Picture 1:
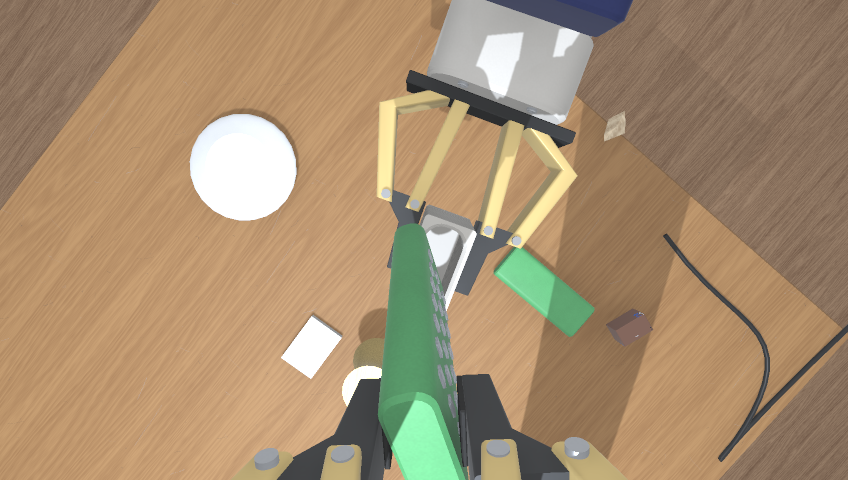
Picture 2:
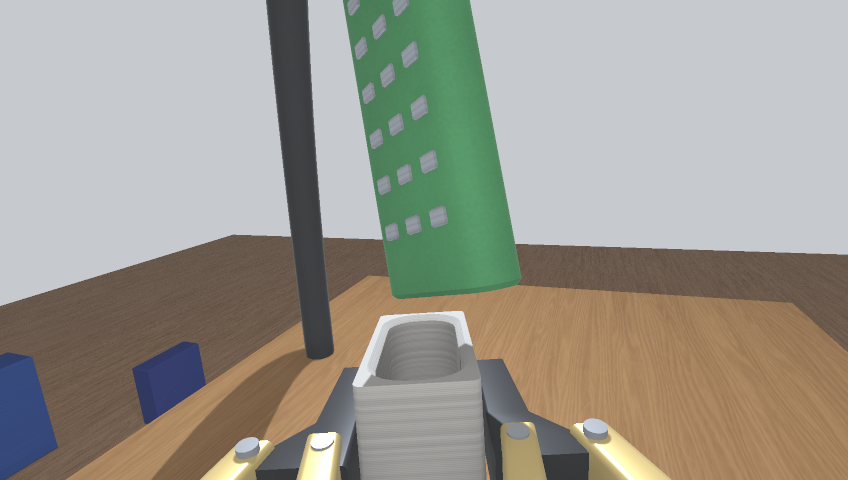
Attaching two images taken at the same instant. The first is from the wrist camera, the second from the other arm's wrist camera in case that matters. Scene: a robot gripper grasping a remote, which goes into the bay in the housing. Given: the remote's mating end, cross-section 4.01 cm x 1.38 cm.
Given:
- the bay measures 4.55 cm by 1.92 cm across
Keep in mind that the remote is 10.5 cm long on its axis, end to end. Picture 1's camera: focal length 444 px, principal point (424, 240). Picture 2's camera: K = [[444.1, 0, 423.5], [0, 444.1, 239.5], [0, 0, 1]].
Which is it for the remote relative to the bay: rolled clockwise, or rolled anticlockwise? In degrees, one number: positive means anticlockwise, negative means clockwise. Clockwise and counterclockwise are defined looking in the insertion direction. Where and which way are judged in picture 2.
36

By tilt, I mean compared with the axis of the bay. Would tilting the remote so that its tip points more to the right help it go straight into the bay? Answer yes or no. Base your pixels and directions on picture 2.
no

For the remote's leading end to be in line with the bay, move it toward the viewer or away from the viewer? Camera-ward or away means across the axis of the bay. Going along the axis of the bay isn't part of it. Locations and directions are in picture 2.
away

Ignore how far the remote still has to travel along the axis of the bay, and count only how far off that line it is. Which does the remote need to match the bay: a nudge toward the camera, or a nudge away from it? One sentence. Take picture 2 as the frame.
It needs a nudge away from the camera.

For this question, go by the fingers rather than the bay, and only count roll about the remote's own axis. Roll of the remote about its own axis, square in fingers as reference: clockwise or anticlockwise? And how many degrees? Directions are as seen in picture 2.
anticlockwise, 13 degrees

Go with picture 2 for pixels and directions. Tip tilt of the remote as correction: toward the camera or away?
As correction, the tip should be tilted 9° away from the camera.
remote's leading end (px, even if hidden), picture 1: (419, 263)
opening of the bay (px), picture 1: (432, 272)
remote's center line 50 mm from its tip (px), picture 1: (421, 327)
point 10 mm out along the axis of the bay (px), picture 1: (432, 279)
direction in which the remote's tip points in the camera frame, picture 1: [-0.03, -0.39, 0.92]
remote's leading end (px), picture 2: (450, 292)
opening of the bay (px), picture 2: (419, 340)
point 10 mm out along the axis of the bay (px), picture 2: (417, 301)
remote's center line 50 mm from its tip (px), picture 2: (415, 90)
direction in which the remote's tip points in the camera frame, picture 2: [0.17, 0.98, -0.06]
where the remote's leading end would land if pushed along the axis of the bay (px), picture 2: (454, 345)
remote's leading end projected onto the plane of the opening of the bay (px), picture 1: (420, 256)

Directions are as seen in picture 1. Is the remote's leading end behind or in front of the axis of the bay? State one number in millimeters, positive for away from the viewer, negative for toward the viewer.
-7.7

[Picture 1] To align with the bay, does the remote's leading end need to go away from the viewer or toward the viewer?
away
